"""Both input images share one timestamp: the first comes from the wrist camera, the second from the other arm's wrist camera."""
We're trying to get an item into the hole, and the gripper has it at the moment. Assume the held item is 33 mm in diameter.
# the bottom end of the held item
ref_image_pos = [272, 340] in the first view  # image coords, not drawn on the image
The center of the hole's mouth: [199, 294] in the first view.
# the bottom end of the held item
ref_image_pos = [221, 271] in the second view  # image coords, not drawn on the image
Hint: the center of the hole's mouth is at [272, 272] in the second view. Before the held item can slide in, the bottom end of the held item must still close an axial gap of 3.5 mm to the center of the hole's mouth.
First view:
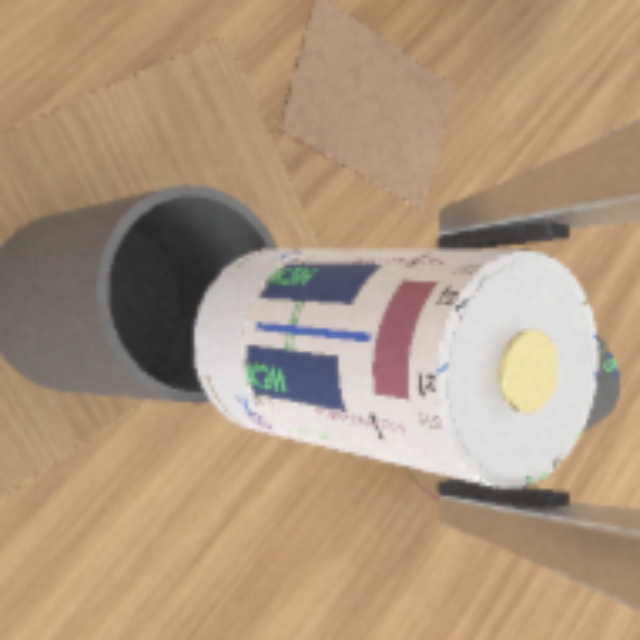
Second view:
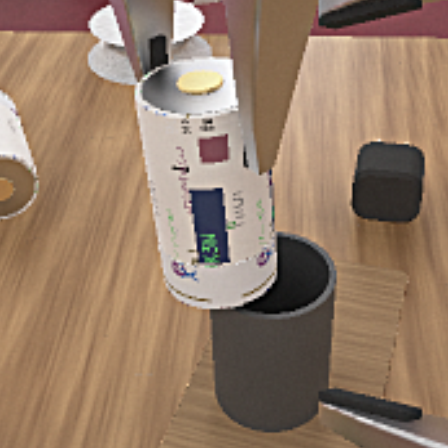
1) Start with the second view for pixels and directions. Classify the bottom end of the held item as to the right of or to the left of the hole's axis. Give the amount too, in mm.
15 mm left

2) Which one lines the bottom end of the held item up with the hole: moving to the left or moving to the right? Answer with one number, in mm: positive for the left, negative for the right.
-15

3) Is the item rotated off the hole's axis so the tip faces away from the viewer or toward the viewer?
toward

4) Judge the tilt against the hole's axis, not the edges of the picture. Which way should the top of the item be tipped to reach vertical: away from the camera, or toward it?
toward

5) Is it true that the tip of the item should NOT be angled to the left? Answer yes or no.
no

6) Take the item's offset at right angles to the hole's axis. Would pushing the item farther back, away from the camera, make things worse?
No

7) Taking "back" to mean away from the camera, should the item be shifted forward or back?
back

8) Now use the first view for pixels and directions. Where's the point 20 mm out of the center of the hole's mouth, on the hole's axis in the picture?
[263, 290]

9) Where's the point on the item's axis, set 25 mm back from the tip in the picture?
[359, 350]

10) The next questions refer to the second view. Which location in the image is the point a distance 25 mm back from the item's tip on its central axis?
[213, 202]

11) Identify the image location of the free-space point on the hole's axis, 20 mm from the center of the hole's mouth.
[272, 220]

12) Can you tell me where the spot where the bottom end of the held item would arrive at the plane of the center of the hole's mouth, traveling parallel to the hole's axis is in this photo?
[221, 280]

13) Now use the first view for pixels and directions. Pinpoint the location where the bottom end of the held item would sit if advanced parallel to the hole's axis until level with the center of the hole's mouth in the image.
[261, 340]

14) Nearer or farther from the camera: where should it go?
nearer

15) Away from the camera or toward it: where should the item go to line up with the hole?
Toward it
